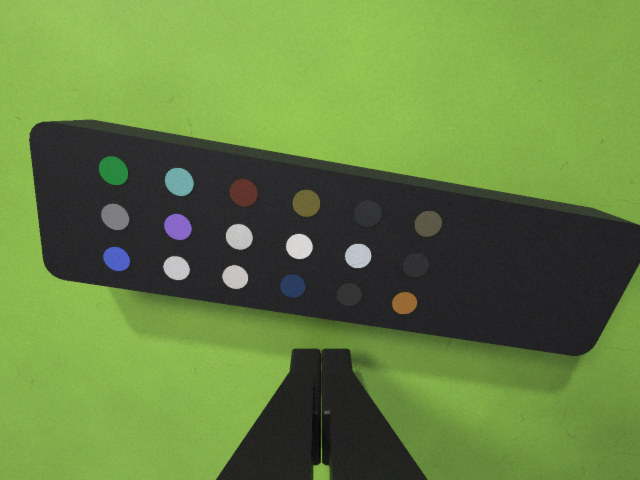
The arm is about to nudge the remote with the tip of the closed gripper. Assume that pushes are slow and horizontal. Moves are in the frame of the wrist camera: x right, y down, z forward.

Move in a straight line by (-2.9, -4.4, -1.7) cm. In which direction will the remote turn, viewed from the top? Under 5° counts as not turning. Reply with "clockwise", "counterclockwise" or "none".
clockwise

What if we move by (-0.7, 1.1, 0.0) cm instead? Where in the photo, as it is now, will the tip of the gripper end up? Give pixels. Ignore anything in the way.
(299, 405)

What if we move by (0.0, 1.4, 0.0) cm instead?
(321, 413)

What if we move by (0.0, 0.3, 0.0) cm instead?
(321, 382)

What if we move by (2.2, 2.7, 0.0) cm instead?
(386, 452)
